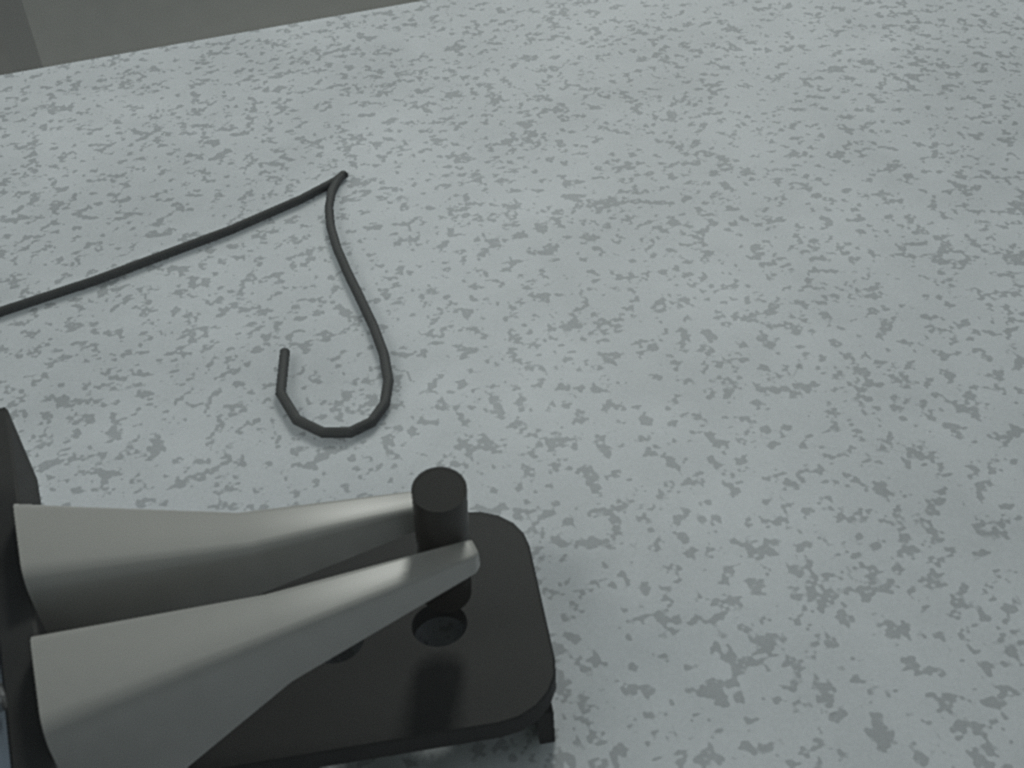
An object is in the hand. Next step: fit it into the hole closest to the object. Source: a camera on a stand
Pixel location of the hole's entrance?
[439, 624]

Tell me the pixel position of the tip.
[446, 590]

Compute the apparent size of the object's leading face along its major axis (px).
50 px

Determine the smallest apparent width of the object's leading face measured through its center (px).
43 px

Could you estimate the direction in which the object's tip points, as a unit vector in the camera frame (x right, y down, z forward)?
[0.00, 0.65, 0.76]

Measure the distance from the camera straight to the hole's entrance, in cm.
24.2 cm

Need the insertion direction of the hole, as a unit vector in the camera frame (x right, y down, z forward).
[0.06, 0.77, 0.63]

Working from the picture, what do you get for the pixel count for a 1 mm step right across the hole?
5.3

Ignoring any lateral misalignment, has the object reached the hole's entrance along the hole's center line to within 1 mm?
no

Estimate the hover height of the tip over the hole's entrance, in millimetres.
8.4 mm

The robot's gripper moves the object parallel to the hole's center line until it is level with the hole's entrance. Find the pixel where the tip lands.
[450, 620]

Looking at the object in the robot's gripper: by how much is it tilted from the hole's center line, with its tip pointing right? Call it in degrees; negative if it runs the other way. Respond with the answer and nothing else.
-1.9

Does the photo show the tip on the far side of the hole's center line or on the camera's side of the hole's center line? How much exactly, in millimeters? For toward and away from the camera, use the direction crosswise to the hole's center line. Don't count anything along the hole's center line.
far side, 0.6 mm

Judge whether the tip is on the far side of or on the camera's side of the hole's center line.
far side

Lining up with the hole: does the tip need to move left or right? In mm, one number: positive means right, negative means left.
-2.2

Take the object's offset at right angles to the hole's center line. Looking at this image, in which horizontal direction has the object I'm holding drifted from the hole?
To the right.

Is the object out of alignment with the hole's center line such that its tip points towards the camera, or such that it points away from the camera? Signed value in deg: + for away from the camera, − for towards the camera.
10.0

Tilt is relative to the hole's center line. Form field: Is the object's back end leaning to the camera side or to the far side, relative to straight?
The back end leans 10.0° to the camera side.
